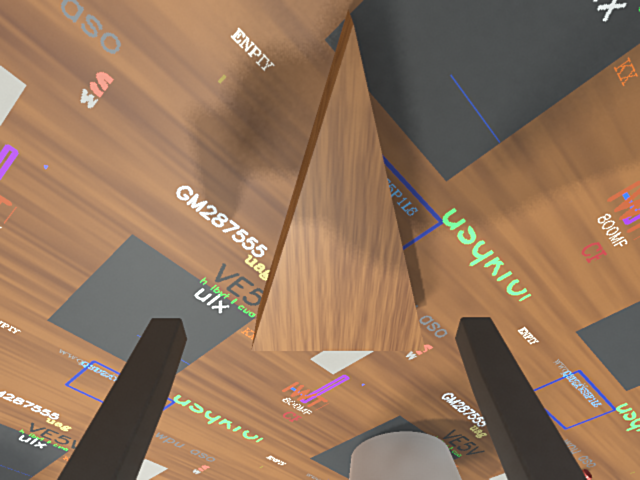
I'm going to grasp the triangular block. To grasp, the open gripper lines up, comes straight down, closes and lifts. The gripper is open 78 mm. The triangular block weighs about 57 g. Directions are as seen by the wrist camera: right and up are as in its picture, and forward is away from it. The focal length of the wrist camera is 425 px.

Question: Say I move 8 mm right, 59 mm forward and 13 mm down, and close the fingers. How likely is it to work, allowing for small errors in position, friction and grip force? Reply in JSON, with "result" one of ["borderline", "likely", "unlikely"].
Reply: {"result": "borderline"}
